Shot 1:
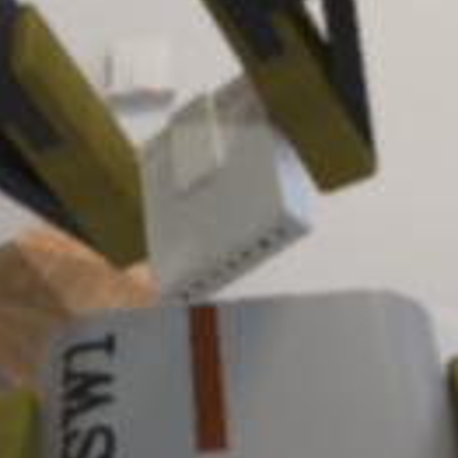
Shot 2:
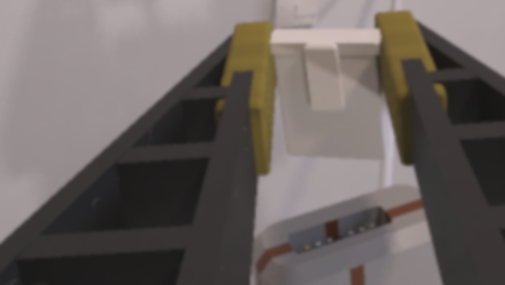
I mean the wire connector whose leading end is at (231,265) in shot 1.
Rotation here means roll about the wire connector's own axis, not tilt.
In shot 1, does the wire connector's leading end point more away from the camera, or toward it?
toward

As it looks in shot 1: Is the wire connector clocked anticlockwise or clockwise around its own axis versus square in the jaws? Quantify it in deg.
15° anticlockwise

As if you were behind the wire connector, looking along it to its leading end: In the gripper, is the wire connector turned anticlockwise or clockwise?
clockwise
